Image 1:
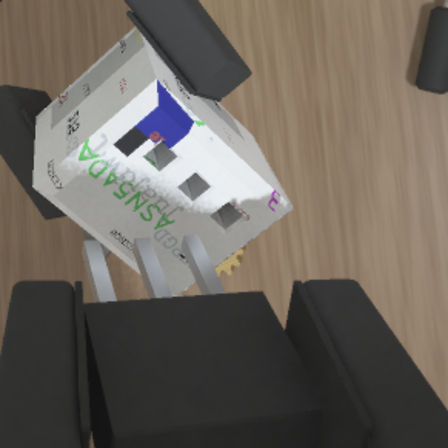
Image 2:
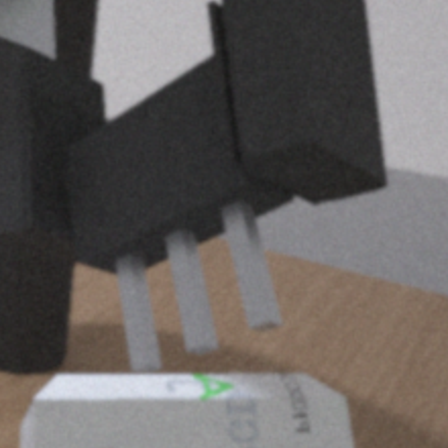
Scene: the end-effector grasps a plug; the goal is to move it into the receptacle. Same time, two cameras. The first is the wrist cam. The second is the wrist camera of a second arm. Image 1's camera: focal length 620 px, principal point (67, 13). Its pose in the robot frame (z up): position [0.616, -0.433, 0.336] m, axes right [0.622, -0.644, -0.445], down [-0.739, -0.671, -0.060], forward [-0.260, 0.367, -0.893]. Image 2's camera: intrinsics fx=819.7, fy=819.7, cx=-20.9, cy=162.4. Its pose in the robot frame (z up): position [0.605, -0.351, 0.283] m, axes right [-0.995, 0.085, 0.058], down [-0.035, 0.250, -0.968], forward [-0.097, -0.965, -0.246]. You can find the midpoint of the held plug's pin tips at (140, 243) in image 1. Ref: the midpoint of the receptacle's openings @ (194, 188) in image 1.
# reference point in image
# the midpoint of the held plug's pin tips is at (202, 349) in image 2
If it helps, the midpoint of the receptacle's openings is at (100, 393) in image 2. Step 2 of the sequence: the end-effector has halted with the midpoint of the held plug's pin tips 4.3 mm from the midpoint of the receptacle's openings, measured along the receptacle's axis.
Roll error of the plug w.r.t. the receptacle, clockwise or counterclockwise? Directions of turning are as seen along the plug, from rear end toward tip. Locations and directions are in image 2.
counterclockwise

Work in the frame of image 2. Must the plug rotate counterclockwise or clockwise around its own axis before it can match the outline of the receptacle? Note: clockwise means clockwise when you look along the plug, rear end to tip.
clockwise

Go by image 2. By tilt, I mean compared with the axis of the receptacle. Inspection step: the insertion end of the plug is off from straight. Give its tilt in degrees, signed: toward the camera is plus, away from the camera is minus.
9°

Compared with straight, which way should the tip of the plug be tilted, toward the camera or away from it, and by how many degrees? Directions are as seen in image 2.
Away from the camera, 9°

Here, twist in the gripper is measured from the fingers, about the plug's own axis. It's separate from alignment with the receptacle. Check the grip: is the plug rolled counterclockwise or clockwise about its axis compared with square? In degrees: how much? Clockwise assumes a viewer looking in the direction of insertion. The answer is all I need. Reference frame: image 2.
clockwise, 5°

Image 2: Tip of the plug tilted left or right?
Right

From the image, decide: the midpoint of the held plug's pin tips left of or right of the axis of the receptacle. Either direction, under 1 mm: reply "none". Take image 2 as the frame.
right

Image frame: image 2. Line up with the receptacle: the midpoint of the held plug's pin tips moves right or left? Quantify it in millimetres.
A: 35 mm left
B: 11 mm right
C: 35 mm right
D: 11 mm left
D
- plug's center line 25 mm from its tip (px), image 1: (199, 401)
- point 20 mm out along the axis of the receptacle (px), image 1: (228, 285)
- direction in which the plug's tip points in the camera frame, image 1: [-0.17, -0.41, 0.89]
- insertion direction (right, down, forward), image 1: [-0.02, -0.35, 0.94]
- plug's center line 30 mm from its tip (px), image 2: (156, 119)
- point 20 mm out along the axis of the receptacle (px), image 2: (90, 216)
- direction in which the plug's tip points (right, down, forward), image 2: [0.05, 0.85, -0.52]
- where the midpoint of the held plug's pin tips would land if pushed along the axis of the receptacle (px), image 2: (207, 391)
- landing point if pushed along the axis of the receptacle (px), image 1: (137, 224)

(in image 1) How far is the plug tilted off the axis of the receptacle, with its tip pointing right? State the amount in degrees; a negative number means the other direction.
-7

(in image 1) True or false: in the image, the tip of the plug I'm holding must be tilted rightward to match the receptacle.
True

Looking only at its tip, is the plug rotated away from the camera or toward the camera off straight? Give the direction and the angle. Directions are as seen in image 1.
Toward the camera, 7°

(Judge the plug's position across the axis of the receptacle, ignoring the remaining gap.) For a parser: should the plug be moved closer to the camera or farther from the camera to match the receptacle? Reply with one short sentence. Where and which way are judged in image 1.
It should be moved closer to the camera.

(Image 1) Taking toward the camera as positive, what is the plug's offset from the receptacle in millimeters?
-4 mm
